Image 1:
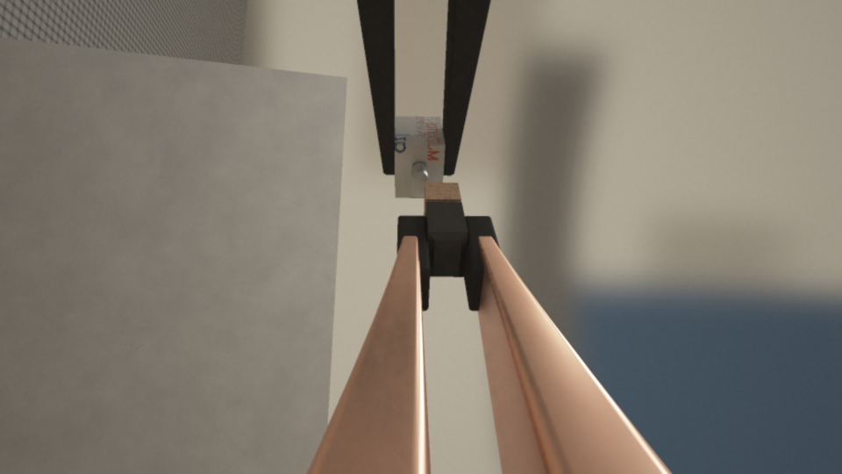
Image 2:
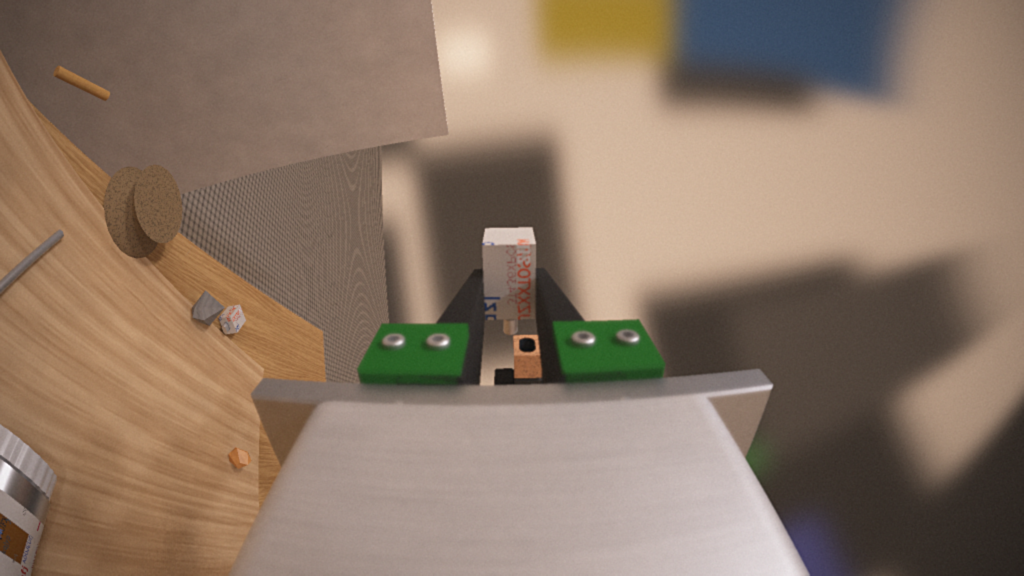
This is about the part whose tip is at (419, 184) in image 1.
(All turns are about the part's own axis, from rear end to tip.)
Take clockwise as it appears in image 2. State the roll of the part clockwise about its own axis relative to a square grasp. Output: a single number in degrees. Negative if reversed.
0
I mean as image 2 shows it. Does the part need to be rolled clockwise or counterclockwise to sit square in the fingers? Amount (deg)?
0 deg
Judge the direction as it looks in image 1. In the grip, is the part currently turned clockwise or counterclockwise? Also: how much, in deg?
0 deg
